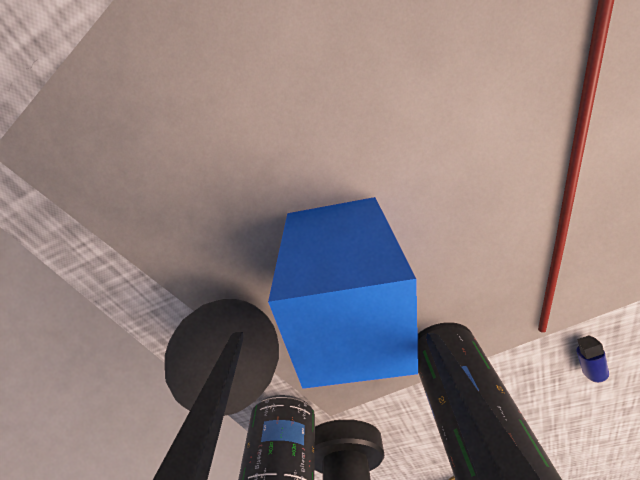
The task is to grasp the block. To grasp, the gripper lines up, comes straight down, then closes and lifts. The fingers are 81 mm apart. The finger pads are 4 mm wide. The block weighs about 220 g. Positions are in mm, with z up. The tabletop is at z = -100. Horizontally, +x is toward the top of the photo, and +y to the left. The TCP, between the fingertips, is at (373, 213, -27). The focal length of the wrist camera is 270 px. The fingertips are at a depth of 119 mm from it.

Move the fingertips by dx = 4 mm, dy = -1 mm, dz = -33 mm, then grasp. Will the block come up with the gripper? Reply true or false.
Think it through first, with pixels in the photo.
Open fingertips: (257, 279) and (407, 280)
Their height above the table: 40 mm
Way in: clear.
The fingers overlap it by 39 mm from their tips.
Width at the pads: 57 mm
Once gripped, the pads press on it about 10° from head-on.
Weight: about 220 g
Center of mass: (343, 281), 2 mm horizontally from the middle of where it's gripped
The pads can hold that.
Answer: true

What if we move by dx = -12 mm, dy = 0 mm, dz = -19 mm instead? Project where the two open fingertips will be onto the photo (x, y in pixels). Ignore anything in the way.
(254, 321) and (409, 322)

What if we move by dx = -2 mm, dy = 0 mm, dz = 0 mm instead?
(243, 337) and (426, 338)

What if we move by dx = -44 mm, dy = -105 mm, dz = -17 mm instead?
(443, 361) and (580, 361)

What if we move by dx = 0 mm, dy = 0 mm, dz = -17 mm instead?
(251, 306) and (414, 307)
